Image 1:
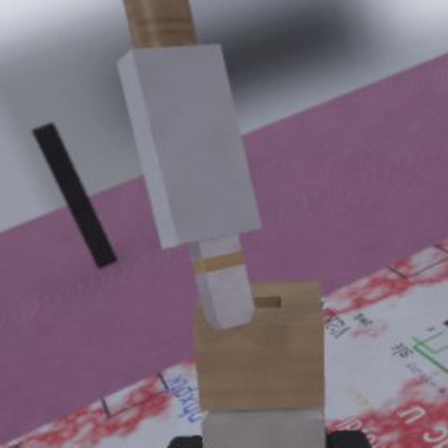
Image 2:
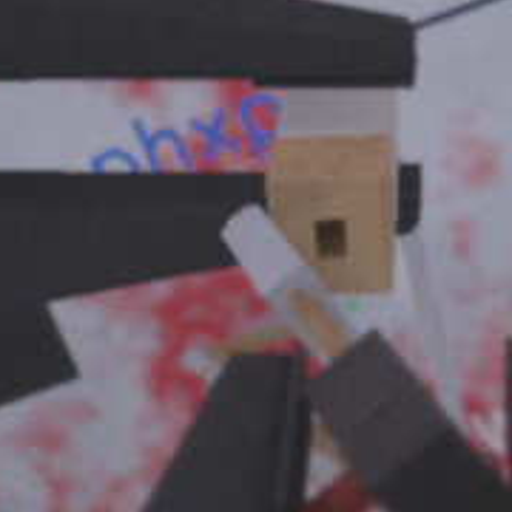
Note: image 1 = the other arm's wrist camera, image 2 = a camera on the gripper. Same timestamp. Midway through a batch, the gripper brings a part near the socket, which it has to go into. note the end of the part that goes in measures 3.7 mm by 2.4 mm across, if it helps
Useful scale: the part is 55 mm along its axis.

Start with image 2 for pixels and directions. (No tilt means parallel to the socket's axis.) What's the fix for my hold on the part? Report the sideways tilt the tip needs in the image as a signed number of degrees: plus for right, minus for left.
16.0°
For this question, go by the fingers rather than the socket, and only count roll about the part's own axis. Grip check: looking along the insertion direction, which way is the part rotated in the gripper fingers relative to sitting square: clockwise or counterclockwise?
Counterclockwise
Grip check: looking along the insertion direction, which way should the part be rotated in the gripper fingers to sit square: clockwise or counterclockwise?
Clockwise
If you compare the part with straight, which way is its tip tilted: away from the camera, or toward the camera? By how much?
Away from the camera, 15.2 degrees
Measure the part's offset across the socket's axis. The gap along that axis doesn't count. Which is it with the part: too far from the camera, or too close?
Too close to the camera, 1 mm.
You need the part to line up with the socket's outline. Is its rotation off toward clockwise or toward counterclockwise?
It's off toward counterclockwise.
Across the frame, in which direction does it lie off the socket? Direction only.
left
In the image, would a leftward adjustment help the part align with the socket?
No
